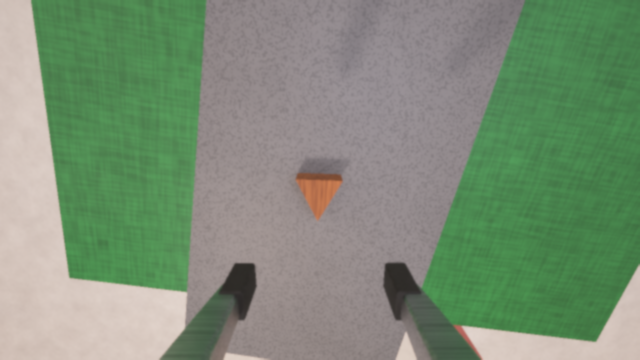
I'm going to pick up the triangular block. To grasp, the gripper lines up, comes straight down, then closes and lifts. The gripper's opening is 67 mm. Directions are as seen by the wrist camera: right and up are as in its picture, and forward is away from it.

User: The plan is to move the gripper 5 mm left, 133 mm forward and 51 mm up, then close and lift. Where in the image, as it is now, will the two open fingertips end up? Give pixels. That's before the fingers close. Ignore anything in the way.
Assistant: (283, 178) and (347, 178)

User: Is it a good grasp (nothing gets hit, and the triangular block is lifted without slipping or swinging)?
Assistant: Yes.
